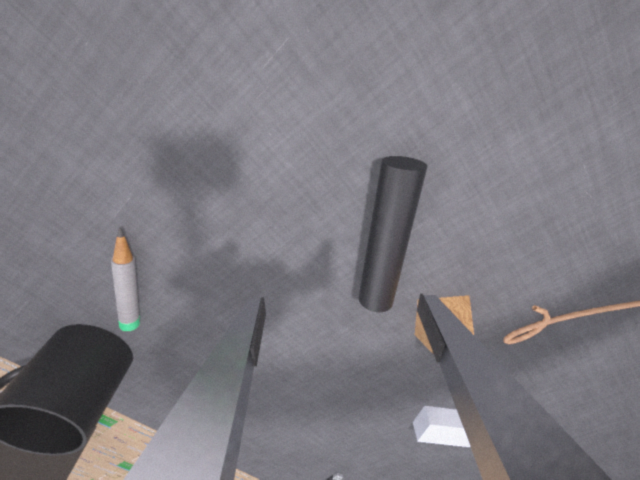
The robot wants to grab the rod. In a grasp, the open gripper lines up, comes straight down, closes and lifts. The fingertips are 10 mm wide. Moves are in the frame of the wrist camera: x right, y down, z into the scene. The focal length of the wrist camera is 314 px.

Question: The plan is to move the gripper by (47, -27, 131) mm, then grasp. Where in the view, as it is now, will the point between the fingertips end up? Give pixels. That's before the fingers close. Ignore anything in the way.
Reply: (385, 240)

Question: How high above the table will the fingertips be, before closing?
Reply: 8 mm

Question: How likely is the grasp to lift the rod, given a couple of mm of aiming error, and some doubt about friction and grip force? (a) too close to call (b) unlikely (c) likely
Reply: c

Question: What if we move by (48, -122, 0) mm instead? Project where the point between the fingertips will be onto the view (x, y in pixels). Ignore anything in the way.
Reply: (451, 24)

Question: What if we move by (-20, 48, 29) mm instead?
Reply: (299, 383)
